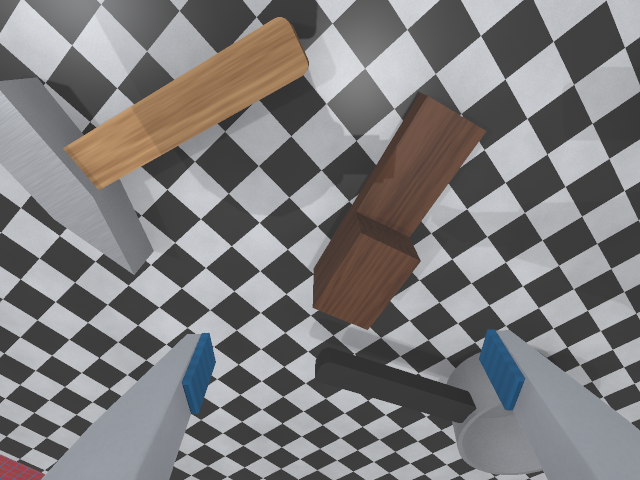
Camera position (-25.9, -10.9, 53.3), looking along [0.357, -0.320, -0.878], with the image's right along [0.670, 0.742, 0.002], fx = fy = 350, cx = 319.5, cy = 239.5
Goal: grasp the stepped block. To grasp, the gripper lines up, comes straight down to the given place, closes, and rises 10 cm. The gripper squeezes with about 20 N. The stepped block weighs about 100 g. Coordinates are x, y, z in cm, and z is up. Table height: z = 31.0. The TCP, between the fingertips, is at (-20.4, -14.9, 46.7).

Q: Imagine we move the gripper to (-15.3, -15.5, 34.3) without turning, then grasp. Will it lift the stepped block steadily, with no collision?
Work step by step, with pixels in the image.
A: Open fingertips: (323, 248) and (434, 247)
Their height above the table: 3.3 cm
Way in: clear.
The fingers overlap it by 1.3 cm from their tips.
Width at the pads: 4.7 cm
Once gripped, the pads press on it about 15° from head-on.
Weight: about 100 g
Center of mass: (376, 237), 0.0 cm horizontally from the middle of where it's gripped
The pads can hold that.
Answer: Yes.
